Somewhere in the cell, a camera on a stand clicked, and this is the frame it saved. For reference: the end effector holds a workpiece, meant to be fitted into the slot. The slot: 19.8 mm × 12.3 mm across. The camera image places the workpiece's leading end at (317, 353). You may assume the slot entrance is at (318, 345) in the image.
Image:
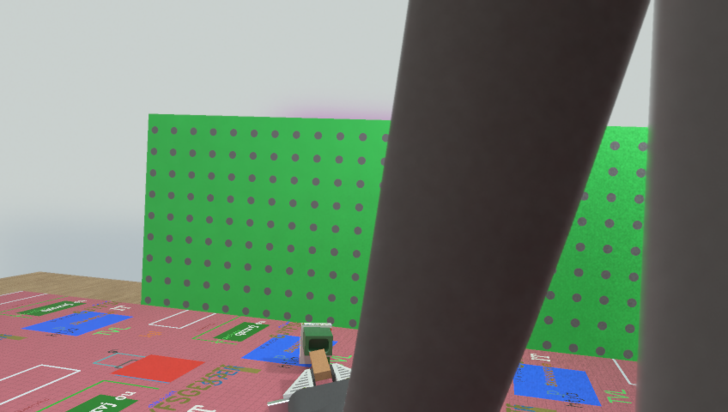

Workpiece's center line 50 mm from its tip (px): (321, 371)
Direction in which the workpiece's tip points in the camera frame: [-0.16, -0.04, 0.99]
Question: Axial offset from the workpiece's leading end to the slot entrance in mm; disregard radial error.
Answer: Hard to tell at this size: probably 0 to 45 mm. A closer look would help.
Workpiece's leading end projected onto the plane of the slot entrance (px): (315, 348)
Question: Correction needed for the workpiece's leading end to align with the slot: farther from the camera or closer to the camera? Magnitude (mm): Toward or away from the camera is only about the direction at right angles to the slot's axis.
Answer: Closer, 1.2 mm
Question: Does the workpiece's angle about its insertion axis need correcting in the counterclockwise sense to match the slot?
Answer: No.
